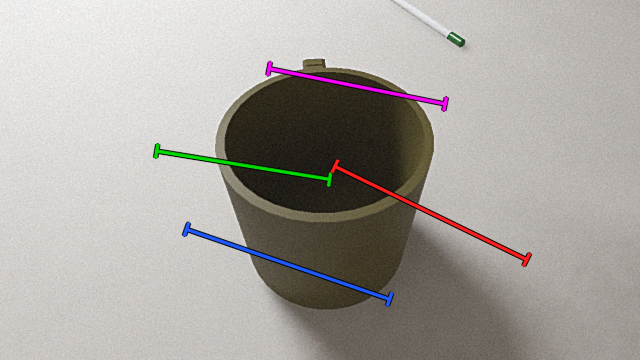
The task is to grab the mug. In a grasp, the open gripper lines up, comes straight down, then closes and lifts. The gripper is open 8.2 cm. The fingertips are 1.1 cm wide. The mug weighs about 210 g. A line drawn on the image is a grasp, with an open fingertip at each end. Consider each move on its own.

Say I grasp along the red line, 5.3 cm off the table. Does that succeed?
Yes

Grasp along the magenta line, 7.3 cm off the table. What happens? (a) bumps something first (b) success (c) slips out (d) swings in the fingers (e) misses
c

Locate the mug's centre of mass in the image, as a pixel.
[324, 189]

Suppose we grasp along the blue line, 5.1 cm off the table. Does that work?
No
